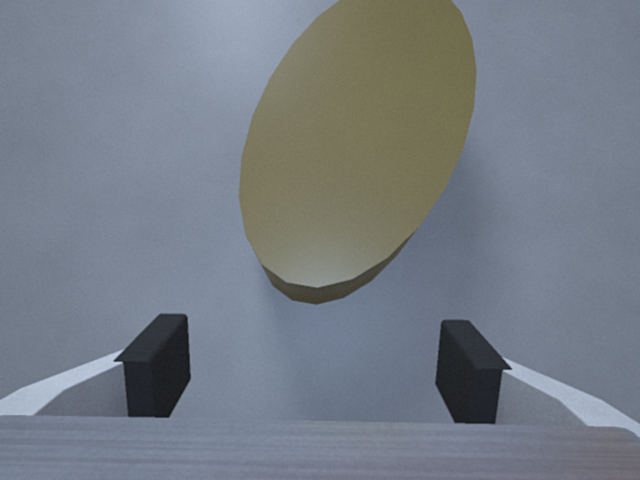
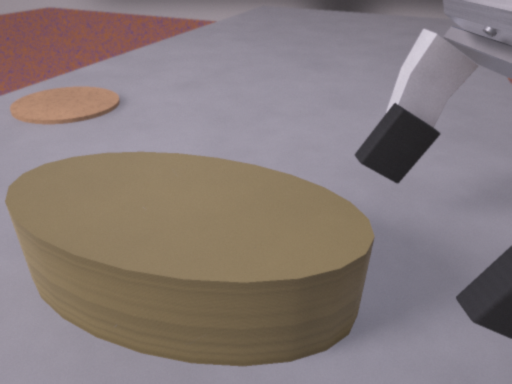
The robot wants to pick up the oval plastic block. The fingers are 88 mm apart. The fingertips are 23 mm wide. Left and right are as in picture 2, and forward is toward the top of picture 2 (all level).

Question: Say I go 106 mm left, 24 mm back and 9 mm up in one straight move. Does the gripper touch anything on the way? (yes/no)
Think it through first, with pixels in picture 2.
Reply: Path of the gripper's tip: (419, 226) to (140, 240)
Height above the table: 38 mm to 47 mm
After 46 mm, a finger hits the oval plastic block at (289, 174).
Answer: yes
